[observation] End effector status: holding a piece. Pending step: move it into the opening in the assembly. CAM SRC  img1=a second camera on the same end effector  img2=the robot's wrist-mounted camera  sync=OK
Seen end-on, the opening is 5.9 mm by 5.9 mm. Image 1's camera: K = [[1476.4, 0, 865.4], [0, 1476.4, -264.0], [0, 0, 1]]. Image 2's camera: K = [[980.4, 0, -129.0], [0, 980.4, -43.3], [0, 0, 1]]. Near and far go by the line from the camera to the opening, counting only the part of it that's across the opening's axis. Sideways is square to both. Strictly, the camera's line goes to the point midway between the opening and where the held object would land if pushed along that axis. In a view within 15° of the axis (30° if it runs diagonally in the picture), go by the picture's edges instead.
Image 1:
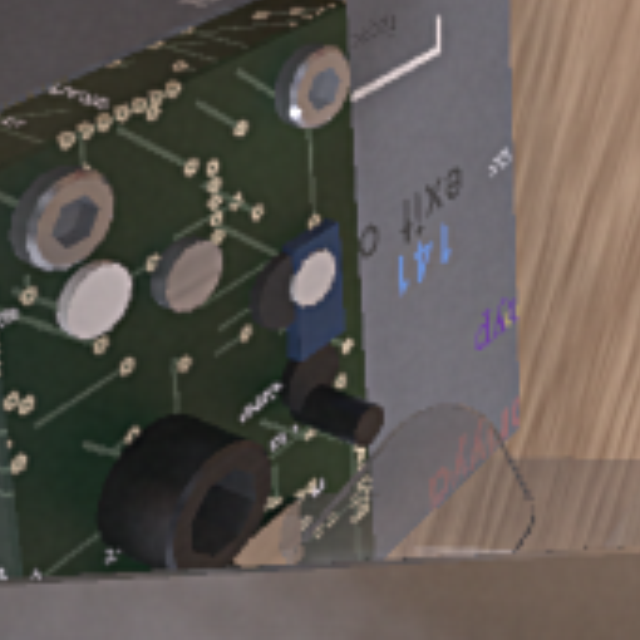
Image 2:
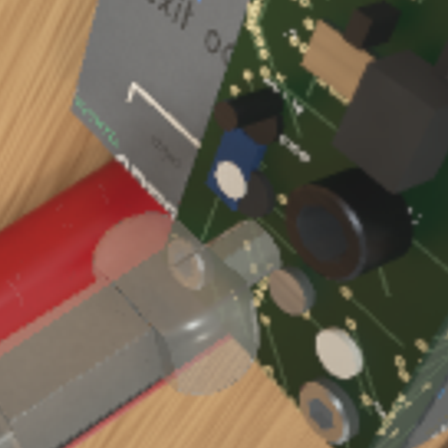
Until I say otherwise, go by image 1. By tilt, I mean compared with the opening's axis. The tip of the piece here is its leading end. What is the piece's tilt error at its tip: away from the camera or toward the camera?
The tip is off by 15.0° away from the camera.

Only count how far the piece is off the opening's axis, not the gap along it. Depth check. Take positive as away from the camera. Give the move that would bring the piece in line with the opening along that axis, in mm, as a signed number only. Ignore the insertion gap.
-1.0

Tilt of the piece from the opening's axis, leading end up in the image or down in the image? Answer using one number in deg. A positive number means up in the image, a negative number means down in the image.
-11.9

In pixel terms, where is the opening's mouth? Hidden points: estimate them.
[224, 512]

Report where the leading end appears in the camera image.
[307, 530]

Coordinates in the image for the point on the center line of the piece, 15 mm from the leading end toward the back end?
[455, 538]

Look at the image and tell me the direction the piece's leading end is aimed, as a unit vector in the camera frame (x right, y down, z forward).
[-0.87, 0.21, 0.45]

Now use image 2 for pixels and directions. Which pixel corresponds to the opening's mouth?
[321, 233]

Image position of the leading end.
[262, 242]

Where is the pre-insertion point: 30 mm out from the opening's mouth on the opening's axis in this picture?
[89, 328]

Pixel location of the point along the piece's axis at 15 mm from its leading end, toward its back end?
[143, 319]

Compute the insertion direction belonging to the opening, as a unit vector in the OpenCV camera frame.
[0.89, -0.17, 0.41]

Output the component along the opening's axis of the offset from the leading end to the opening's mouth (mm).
6.9

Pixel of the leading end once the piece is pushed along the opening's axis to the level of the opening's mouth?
[310, 223]

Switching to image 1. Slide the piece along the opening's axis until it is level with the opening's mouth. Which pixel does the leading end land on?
[239, 501]

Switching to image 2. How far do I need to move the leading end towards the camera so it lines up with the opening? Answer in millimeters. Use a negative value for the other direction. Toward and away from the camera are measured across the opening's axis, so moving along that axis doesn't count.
0.6

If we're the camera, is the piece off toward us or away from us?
away from us
